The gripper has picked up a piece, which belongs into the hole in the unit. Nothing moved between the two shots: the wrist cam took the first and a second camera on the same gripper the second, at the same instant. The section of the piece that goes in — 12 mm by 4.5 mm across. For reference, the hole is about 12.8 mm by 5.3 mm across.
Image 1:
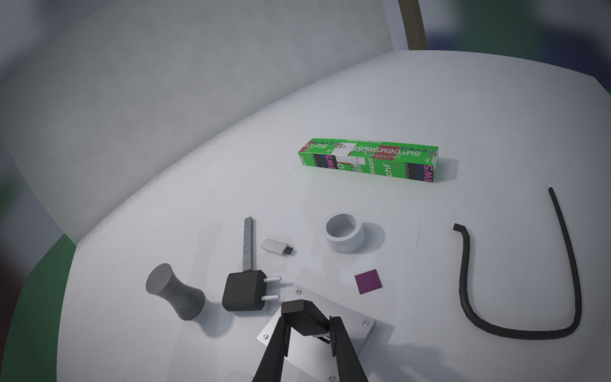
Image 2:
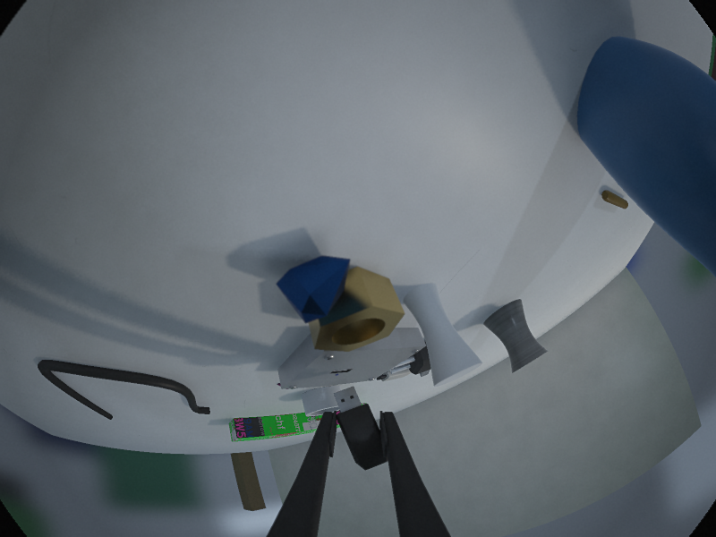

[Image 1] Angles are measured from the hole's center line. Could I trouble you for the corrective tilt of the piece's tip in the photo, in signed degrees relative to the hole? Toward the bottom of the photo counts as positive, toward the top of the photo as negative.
-3°
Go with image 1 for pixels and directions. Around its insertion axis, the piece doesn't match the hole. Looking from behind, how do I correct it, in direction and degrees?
Clockwise by 35°
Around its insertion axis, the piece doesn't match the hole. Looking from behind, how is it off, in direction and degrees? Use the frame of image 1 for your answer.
Counter-clockwise by 35°
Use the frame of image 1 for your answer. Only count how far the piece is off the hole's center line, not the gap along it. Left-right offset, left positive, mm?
-1.8 mm
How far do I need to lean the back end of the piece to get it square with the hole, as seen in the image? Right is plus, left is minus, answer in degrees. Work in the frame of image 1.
5°
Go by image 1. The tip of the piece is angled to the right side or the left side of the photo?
It is angled to the right side.
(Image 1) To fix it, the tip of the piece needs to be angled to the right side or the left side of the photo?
It needs to be angled to the left side.
